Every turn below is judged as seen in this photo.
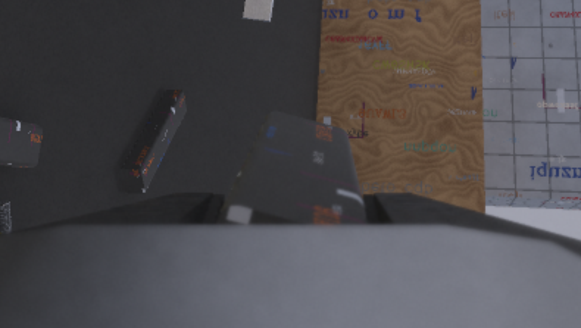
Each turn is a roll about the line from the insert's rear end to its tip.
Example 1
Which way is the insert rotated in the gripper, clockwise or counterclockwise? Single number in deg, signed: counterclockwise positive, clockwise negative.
-15

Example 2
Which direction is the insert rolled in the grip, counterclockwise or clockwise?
Clockwise
